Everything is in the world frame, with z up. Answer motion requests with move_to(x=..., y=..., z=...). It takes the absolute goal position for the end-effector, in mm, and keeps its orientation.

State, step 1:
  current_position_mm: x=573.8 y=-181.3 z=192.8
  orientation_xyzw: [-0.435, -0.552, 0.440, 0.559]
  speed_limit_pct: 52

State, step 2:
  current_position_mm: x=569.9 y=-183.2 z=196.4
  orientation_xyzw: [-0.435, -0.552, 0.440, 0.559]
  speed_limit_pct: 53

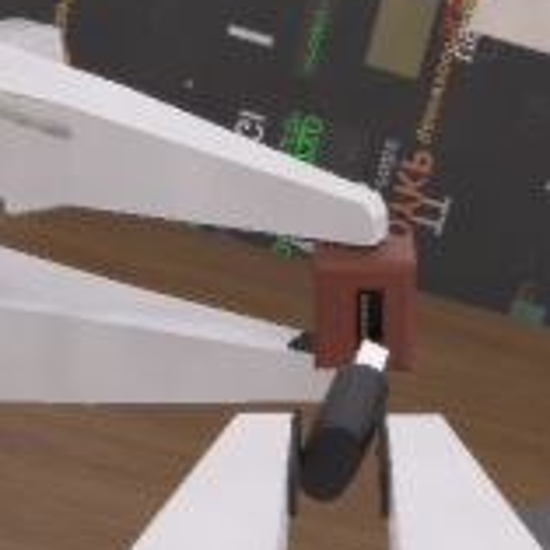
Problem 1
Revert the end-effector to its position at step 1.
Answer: move_to(x=573.8, y=-181.3, z=192.8)
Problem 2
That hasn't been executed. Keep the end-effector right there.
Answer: move_to(x=569.9, y=-183.2, z=196.4)
